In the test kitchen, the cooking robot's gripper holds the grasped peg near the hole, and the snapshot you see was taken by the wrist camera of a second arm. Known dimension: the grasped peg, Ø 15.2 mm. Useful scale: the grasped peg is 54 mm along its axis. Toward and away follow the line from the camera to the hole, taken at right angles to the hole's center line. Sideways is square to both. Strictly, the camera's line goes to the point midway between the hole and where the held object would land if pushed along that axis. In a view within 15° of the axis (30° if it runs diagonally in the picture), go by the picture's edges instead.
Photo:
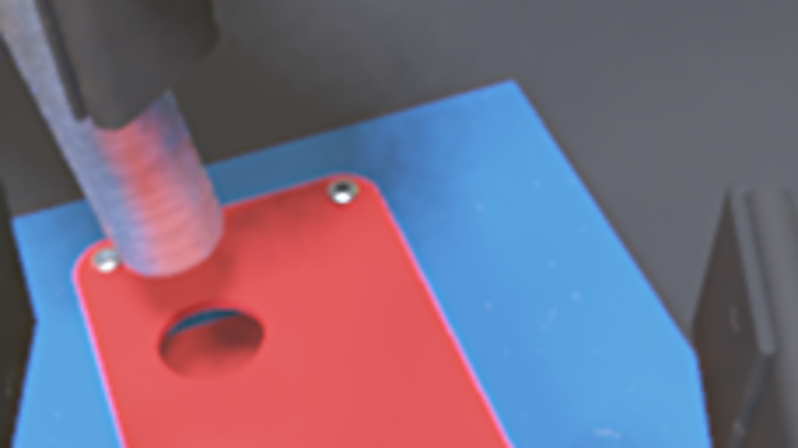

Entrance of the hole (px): (211, 338)
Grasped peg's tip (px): (168, 231)
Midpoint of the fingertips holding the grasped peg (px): (82, 53)
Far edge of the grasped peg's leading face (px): (157, 192)
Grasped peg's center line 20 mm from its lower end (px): (124, 136)
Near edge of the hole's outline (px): (221, 377)
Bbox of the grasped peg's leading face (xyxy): [115, 189, 222, 275]
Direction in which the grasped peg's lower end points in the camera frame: [0.08, 0.59, 0.80]
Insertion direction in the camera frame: [0.01, 0.70, 0.71]
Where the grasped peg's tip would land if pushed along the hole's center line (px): (197, 333)

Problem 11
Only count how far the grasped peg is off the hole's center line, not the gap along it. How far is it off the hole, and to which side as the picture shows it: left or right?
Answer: 1.8 mm to the left

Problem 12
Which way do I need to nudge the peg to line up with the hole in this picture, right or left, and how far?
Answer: Right, 1.8 mm

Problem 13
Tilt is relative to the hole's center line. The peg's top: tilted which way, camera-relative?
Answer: Toward the camera.

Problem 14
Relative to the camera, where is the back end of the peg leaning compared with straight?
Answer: Toward the camera
